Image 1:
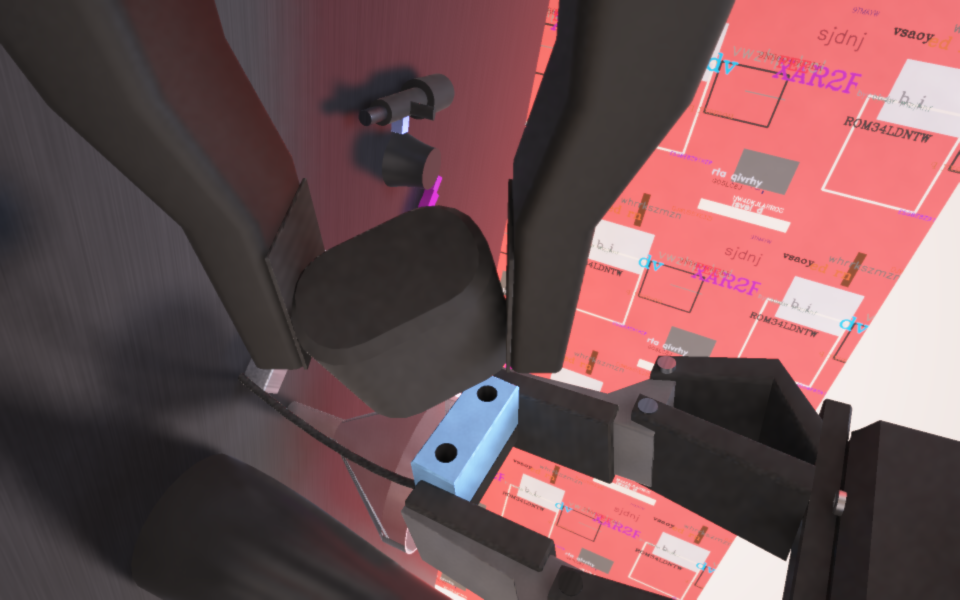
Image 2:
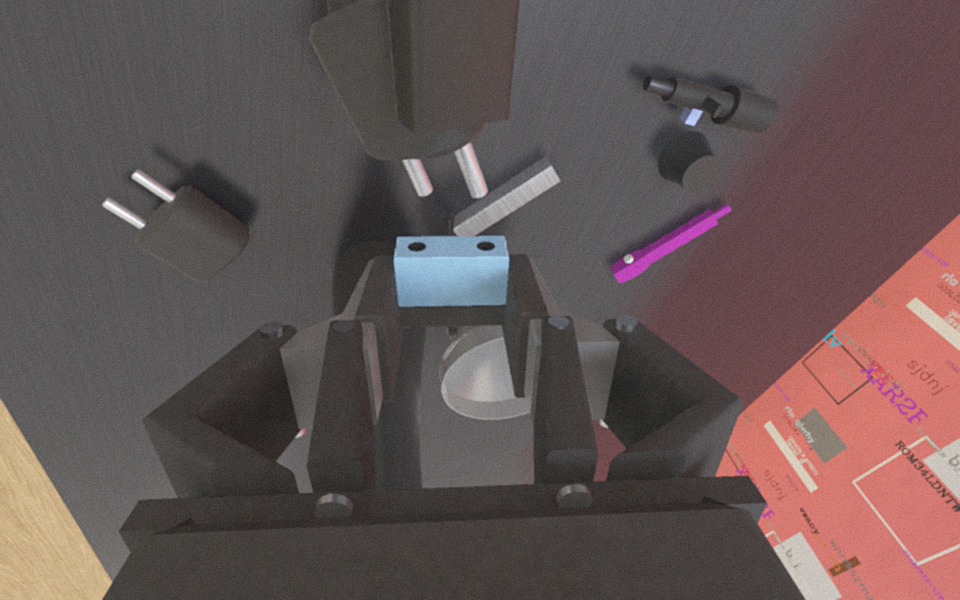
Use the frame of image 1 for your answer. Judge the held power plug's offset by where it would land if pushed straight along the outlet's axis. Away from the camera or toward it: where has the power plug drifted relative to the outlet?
Away from it

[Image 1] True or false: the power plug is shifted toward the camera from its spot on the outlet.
False

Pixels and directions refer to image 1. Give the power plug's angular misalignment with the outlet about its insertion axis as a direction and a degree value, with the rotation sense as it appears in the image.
clockwise 37 deg

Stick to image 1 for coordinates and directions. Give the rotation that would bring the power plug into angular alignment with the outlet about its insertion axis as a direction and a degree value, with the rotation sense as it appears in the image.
anticlockwise 37 deg

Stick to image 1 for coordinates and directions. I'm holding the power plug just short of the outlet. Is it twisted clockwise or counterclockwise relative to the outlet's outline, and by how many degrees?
Clockwise, 37 degrees.

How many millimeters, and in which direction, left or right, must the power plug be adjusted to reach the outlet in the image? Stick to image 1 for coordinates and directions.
3 mm, right

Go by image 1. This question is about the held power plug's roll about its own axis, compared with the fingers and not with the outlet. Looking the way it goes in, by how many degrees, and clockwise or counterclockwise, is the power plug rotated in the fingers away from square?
It's rotated 26° counterclockwise away from square.

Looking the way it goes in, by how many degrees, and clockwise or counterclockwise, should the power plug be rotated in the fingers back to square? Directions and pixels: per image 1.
It should be rotated 26° clockwise back to square.

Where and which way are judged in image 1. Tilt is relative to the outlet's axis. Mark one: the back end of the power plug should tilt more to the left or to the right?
right

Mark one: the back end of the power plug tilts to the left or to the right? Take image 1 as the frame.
left

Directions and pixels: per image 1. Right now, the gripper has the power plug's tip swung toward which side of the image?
Right

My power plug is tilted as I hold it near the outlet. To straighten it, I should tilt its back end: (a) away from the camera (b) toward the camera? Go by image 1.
a

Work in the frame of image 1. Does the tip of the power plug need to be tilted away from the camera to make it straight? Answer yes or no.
no
